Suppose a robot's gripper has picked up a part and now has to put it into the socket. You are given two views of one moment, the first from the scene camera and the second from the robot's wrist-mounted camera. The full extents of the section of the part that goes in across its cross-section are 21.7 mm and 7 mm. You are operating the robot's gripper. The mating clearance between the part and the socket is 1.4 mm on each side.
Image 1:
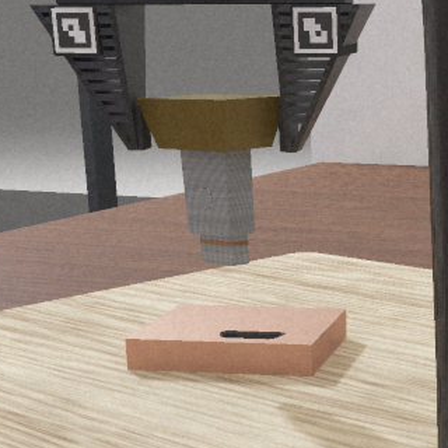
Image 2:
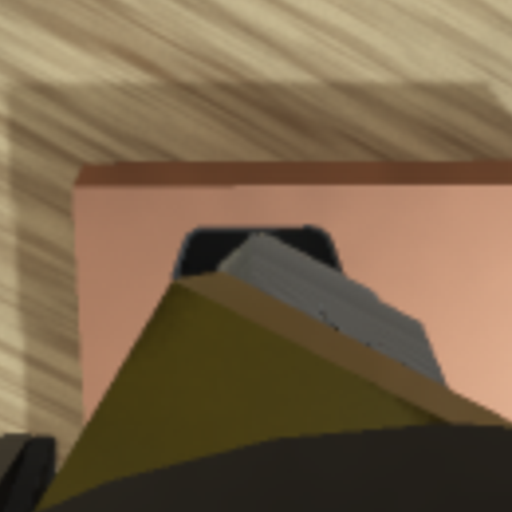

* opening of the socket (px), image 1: (250,334)
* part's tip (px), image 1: (224,262)
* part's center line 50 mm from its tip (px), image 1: (213,127)
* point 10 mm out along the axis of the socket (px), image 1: (249,309)
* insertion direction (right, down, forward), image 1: [0.00, 0.96, 0.29]
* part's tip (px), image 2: (305,283)
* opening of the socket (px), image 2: (257,262)
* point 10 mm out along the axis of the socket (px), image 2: (257,287)
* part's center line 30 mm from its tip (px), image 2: (322,396)
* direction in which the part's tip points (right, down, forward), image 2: [-0.06, -0.28, 0.96]
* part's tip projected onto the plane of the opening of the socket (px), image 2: (299,206)
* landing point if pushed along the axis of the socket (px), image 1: (228,339)

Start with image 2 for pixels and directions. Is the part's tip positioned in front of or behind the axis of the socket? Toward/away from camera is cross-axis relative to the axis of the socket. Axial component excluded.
in front

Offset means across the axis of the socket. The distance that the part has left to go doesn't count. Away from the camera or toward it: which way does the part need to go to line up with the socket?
away

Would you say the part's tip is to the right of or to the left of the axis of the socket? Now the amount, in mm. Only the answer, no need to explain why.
right, 6 mm

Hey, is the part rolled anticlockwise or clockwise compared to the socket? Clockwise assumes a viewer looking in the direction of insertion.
clockwise

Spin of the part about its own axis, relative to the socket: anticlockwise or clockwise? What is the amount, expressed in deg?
clockwise, 30°

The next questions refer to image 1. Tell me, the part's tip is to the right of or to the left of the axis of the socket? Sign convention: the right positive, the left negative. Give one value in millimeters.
-9

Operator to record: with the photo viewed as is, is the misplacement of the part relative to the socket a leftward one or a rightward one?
Leftward

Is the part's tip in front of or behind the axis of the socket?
in front

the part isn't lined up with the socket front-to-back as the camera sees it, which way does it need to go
back, away from the camera
